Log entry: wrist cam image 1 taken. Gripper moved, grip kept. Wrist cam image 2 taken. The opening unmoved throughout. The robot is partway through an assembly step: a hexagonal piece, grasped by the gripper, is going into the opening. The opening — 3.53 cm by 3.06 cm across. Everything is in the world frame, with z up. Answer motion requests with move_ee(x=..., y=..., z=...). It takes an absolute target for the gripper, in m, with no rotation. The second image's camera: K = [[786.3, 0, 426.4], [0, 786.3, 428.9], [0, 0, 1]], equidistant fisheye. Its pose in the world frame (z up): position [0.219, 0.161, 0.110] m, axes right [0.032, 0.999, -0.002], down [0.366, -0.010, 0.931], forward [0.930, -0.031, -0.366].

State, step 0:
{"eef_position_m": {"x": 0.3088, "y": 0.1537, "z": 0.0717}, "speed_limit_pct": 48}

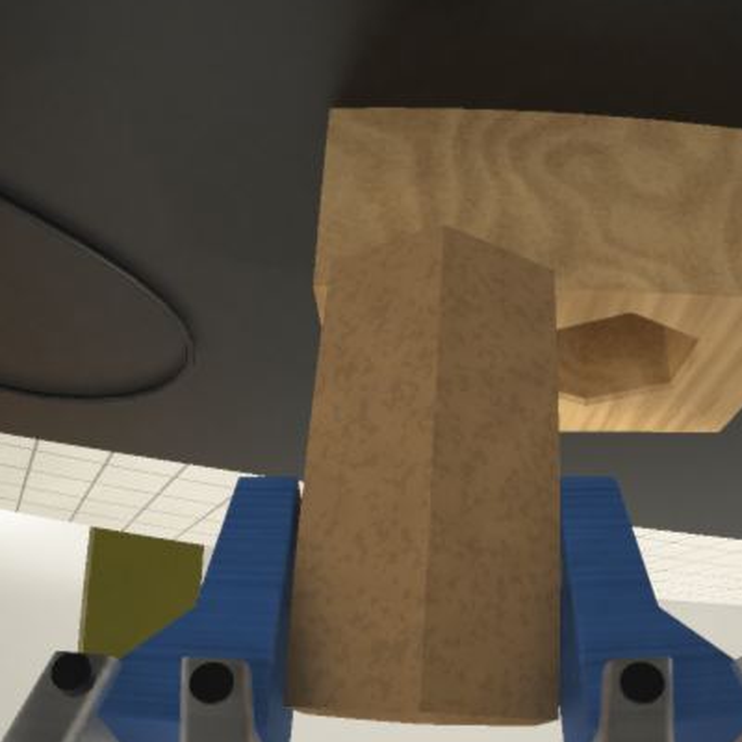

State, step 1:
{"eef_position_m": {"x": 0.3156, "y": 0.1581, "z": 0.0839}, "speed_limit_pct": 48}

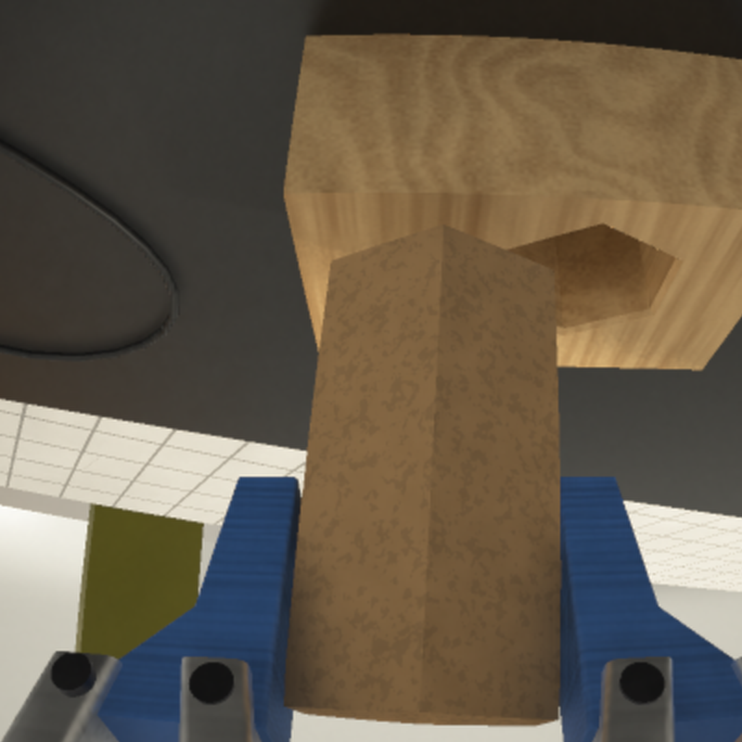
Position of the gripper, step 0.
{"x": 0.3088, "y": 0.1537, "z": 0.0717}
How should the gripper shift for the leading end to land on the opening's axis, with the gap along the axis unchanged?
move_ee(x=0.3357, y=0.1826, z=0.0839)
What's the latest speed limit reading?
48%
